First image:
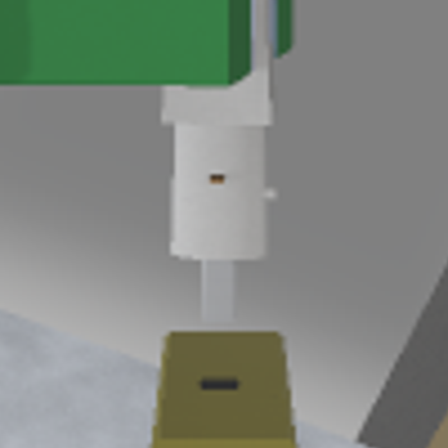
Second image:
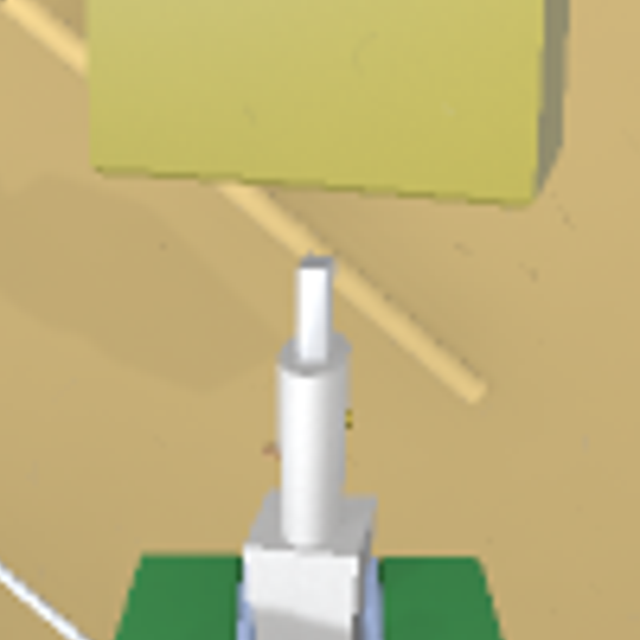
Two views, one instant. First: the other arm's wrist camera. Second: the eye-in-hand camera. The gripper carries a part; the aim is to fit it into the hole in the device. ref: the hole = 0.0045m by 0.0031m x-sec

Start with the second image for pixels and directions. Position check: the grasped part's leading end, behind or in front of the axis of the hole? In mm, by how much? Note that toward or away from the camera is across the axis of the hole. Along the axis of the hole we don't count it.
in front, 0.1 mm
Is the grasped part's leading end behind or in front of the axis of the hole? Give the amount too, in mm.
in front, 0.1 mm
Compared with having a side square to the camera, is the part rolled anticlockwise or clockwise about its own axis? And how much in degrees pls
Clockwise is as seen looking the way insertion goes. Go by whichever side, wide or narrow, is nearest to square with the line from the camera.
Can't tell exactly from this view: probably between 25° clockwise and 36° anticlockwise. A closer look or another angle would help.
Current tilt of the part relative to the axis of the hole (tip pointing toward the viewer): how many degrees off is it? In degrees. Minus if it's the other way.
0
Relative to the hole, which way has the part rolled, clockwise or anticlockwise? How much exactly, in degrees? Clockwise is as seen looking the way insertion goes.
Hard to tell from this view: probably between 9° clockwise and 23° anticlockwise. I'd look again from closer, or from another side.
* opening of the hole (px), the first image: (219, 384)
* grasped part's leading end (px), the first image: (218, 318)
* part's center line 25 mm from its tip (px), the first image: (220, 102)
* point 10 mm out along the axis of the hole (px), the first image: (219, 302)
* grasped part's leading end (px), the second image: (316, 262)
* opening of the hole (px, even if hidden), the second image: (313, 166)
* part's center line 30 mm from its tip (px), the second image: (311, 587)
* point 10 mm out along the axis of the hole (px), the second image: (312, 285)
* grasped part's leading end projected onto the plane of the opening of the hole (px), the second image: (317, 166)
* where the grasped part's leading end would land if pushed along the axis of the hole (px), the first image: (219, 383)
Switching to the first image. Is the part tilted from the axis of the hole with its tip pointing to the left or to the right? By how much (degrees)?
0°
